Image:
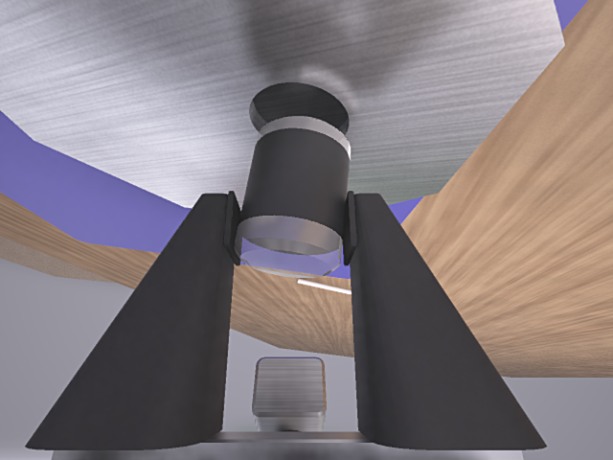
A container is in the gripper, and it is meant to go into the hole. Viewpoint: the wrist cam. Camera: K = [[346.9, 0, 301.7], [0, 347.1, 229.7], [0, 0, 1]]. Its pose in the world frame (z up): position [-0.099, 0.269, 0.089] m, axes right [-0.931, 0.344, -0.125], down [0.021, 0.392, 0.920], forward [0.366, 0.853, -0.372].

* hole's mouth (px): x=298, y=121
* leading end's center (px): x=304, y=143
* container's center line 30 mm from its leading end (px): x=290, y=237
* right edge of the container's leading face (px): x=343, y=149
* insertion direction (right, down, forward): [0.13, -0.92, 0.37]
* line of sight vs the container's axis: 54°
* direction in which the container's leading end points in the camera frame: [0.13, -0.92, 0.37]
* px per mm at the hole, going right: 3.5
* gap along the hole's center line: 4 mm
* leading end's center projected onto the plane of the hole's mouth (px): x=306, y=130
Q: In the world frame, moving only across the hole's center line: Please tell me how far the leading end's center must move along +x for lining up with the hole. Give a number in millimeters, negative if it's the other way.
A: 1
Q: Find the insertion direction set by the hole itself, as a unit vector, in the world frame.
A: [0.00, 0.00, -1.00]
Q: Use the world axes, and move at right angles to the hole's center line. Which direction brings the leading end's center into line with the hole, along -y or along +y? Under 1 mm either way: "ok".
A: -y
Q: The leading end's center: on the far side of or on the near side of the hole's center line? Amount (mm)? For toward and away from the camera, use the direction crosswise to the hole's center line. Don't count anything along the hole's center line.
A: far side, 4 mm
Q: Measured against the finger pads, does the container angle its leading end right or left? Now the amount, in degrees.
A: right, 7°
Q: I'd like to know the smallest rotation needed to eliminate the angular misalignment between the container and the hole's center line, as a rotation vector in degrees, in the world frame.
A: [0, 0, 0]
